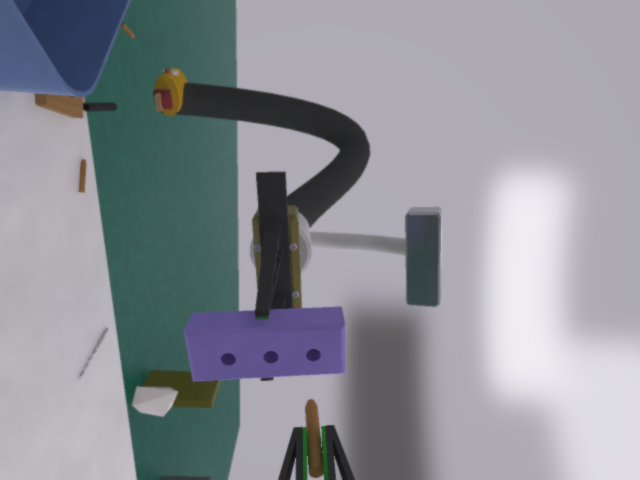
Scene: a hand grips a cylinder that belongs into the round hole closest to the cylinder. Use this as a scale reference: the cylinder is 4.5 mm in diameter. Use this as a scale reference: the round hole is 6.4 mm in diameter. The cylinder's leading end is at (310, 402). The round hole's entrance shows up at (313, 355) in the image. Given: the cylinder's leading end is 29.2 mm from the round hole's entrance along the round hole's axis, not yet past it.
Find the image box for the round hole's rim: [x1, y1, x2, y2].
[306, 348, 320, 361]
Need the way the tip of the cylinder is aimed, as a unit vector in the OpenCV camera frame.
[-0.09, -0.37, 0.93]
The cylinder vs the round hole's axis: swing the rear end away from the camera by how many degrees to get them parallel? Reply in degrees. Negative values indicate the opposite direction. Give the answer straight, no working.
0.0
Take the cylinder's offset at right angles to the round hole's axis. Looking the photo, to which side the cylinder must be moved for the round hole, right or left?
Right
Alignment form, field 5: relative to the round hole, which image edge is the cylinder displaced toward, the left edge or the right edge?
Left edge
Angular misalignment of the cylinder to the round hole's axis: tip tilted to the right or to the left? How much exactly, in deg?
Left, 2.0°
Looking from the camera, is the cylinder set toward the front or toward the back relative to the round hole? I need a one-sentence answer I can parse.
It is set toward the front.
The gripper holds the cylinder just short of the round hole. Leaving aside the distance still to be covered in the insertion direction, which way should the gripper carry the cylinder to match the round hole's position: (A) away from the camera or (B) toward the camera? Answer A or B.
A
